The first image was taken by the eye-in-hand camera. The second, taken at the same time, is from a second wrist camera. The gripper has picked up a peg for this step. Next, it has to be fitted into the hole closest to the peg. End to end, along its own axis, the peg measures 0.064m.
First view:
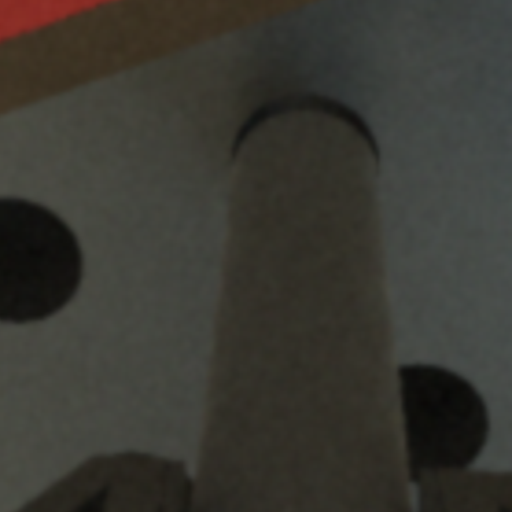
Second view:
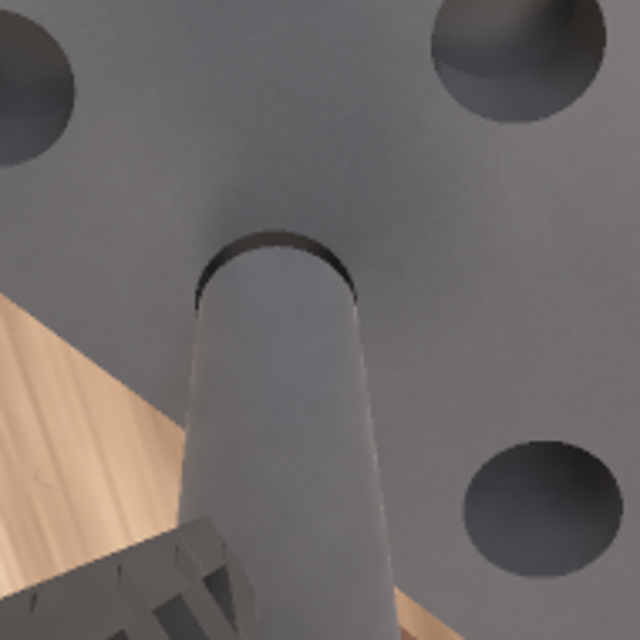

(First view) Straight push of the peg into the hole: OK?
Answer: Yes. It's lined up and straight, so slide it straight in.
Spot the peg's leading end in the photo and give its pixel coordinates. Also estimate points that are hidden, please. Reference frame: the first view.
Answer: (305, 169)
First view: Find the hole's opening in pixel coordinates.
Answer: (305, 161)
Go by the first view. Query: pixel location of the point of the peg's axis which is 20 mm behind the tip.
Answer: (303, 283)
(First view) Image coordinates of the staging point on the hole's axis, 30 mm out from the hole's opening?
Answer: (302, 345)
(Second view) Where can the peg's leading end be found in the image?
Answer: (277, 311)
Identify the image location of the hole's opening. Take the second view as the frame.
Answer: (275, 305)
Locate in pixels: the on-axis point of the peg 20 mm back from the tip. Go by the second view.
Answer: (278, 430)
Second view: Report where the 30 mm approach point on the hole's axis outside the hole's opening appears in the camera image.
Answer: (278, 498)
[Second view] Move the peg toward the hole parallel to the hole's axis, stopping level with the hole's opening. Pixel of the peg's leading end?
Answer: (276, 305)
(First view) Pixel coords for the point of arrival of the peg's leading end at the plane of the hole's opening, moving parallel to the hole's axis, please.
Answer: (305, 163)
